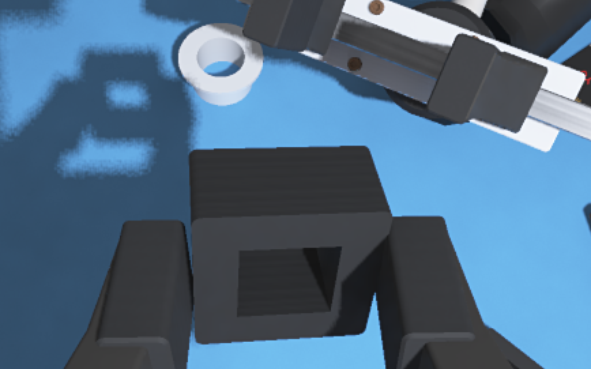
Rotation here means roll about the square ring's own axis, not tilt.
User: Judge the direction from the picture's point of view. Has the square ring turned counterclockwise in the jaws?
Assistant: No
